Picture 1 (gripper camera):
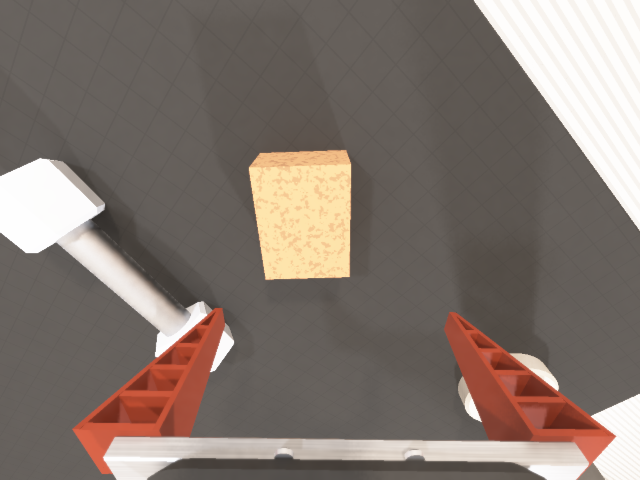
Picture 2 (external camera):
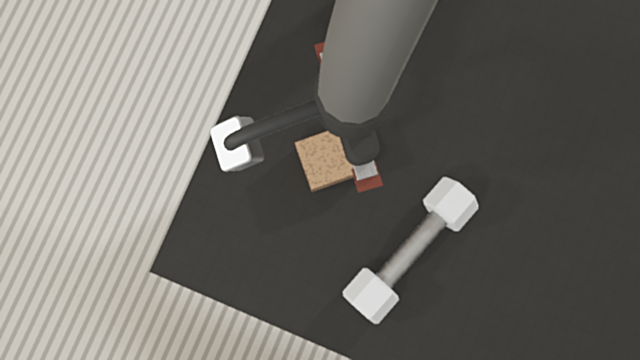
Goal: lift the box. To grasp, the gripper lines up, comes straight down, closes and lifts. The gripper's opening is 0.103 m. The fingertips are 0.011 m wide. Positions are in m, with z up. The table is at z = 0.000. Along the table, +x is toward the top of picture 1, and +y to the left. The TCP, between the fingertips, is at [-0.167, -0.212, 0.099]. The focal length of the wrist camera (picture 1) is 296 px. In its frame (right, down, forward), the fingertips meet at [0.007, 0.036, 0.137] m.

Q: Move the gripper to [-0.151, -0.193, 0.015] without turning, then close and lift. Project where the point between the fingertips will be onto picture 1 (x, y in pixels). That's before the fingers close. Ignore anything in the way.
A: [302, 214]

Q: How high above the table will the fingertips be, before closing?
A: 0.015 m

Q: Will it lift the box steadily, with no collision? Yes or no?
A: Yes
